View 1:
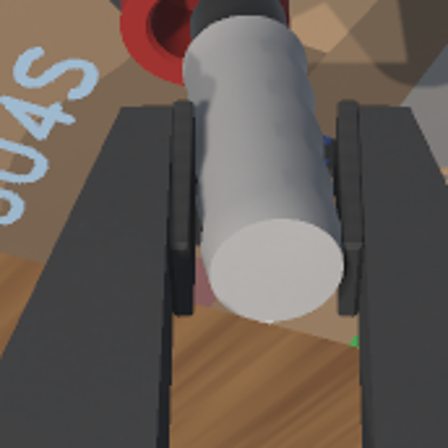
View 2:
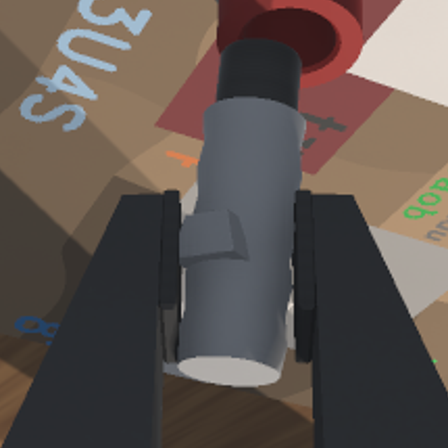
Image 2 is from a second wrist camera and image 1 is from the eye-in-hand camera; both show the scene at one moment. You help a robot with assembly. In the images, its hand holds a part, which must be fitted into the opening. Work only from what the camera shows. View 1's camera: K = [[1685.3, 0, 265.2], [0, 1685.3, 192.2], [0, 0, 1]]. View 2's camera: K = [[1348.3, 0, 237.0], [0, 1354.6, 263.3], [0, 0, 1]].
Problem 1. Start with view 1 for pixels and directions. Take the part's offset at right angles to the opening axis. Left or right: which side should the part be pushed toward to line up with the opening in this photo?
left

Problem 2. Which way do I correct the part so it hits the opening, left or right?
left

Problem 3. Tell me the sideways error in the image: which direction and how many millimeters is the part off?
Right, 3.4 mm

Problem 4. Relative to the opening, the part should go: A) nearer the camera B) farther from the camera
B

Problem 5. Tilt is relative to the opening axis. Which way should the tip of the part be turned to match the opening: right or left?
Right

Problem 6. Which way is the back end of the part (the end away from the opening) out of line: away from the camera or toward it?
Toward it

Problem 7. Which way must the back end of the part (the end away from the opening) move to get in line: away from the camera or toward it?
Away from the camera
